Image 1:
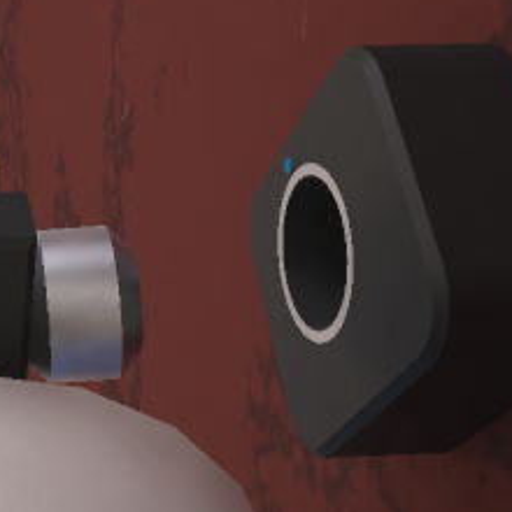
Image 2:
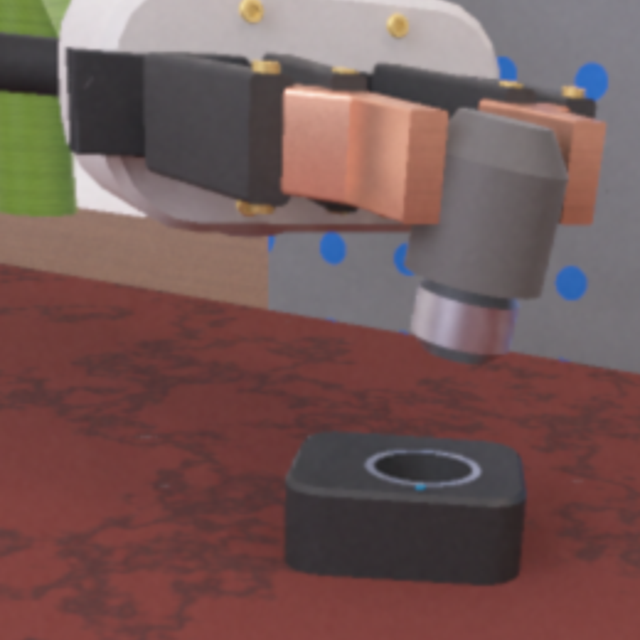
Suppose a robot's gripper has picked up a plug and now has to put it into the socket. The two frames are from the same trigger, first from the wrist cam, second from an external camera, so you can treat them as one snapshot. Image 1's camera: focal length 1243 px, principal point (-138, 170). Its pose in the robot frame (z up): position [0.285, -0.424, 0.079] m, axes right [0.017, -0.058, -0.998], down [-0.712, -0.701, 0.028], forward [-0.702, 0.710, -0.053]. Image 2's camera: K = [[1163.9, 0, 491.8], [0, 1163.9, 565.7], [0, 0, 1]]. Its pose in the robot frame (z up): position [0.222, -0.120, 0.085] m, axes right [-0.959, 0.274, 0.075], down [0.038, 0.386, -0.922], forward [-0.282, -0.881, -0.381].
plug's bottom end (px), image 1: (134, 300)
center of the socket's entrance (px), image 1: (313, 252)
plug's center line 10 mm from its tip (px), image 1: (52, 305)
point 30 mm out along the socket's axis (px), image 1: (70, 260)
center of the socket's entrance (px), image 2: (423, 467)
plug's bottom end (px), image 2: (457, 353)
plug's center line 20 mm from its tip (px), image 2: (480, 246)
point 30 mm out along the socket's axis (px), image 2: (432, 309)
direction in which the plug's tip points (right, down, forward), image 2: [-0.22, 0.89, 0.39]
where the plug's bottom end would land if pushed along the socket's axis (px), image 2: (450, 464)
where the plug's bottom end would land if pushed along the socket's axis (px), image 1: (305, 294)
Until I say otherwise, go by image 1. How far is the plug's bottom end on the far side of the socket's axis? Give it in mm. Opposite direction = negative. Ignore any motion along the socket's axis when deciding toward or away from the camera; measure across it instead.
3.2
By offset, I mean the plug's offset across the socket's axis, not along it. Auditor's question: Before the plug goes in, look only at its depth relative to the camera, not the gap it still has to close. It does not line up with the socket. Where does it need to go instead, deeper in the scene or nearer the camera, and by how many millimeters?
Nearer the camera, 3.2 mm
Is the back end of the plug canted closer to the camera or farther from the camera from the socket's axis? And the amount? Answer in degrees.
8.1 deg farther
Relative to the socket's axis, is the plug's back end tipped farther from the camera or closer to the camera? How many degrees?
8.1 deg farther
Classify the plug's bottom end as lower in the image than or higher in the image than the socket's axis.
lower
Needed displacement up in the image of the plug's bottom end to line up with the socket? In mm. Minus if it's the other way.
5.1
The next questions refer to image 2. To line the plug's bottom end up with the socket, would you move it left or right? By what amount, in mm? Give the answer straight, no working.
5.1 mm left
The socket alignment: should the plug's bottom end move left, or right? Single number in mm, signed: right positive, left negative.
-5.1
